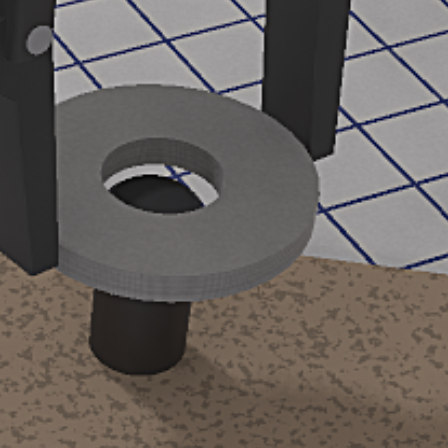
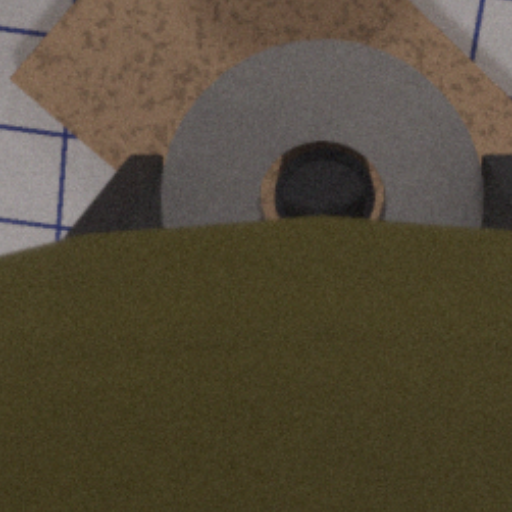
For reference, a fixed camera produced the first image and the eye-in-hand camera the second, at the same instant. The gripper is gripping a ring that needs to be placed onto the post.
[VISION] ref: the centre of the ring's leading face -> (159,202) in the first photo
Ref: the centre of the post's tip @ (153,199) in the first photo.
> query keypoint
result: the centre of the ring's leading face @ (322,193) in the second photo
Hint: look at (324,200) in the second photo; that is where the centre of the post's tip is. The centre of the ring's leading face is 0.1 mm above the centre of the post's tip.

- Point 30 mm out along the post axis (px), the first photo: (170,49)
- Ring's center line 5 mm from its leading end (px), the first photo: (162,178)
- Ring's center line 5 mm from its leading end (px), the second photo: (322,202)
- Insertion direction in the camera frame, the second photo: [0.00, -0.21, 0.98]
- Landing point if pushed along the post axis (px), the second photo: (322,193)
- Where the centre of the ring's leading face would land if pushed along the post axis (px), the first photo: (159,202)
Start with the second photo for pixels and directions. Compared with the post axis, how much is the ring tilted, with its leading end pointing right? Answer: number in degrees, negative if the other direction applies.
0
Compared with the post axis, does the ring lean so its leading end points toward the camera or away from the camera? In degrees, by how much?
0°
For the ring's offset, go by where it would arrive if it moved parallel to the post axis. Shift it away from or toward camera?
Away
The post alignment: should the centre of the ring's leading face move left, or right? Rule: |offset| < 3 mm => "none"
none
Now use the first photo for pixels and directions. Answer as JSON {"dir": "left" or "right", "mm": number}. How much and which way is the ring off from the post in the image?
{"dir": "right", "mm": 1}
